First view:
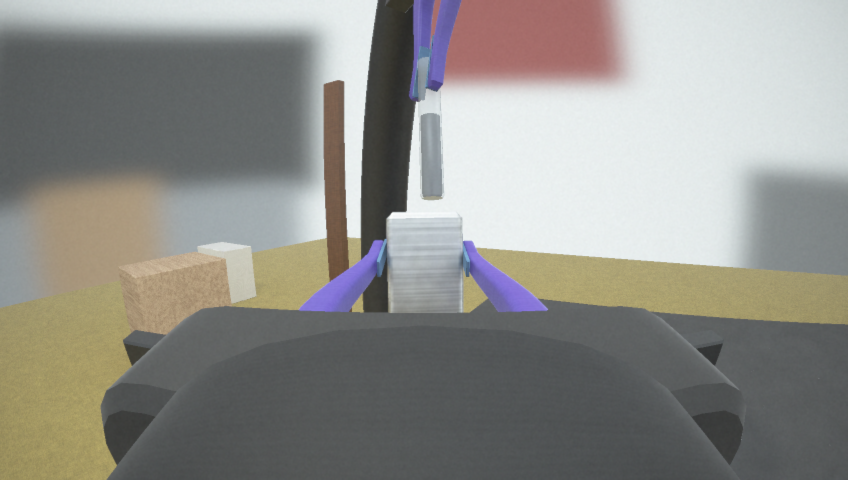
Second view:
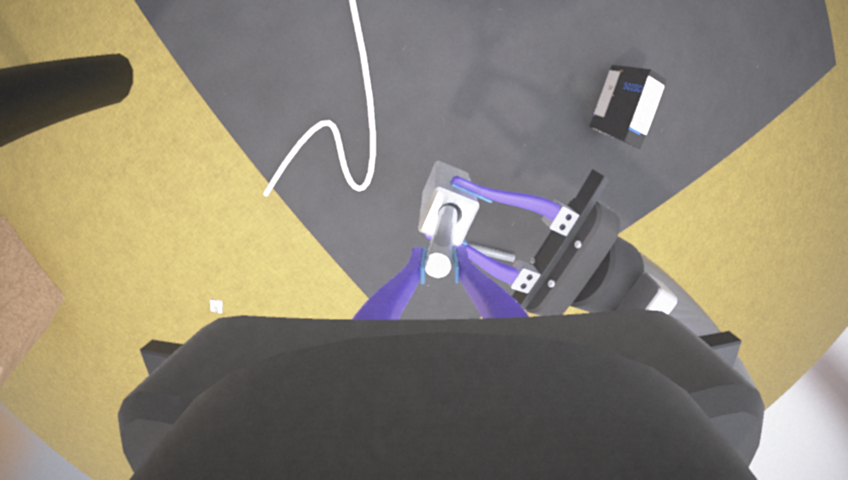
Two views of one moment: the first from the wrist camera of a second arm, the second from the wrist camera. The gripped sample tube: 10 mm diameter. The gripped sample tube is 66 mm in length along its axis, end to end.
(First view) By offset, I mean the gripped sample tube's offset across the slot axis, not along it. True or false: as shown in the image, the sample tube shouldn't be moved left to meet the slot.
False
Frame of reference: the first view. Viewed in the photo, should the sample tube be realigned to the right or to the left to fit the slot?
Left
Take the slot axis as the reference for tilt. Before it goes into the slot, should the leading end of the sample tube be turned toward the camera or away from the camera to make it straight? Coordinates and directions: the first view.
away
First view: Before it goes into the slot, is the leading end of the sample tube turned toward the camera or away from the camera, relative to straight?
toward
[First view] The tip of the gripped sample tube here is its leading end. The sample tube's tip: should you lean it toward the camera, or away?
away
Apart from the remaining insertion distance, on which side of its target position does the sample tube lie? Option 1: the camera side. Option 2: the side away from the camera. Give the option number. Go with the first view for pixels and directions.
2
